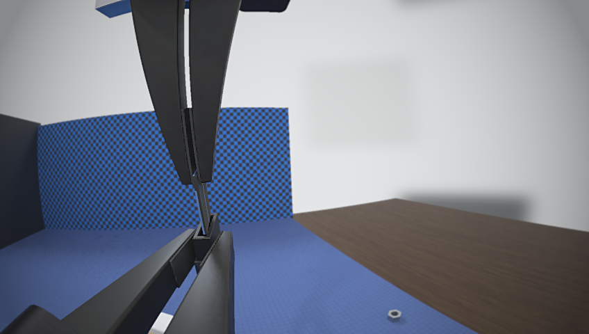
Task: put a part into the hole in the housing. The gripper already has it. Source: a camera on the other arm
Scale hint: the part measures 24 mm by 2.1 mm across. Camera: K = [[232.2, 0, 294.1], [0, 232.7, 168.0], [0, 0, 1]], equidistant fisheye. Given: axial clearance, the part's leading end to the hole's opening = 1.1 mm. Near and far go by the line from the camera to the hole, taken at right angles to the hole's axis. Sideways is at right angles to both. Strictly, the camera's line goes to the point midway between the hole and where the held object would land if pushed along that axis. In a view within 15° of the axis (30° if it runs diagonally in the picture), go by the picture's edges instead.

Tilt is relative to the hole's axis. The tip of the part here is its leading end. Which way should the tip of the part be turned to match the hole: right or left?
Left
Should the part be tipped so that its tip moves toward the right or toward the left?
Its tip should move toward the left.
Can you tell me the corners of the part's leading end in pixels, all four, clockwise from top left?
(207, 212), (210, 212), (207, 234), (203, 234)
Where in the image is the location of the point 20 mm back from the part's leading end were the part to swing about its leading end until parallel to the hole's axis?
(203, 188)
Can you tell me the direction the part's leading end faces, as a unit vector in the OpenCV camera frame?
[0.01, 0.95, 0.31]
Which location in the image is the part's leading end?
(207, 222)
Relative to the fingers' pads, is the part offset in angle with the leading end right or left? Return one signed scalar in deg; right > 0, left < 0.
-2
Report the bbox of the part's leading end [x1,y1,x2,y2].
[203, 212, 210, 234]
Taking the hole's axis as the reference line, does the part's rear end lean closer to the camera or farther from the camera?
Closer
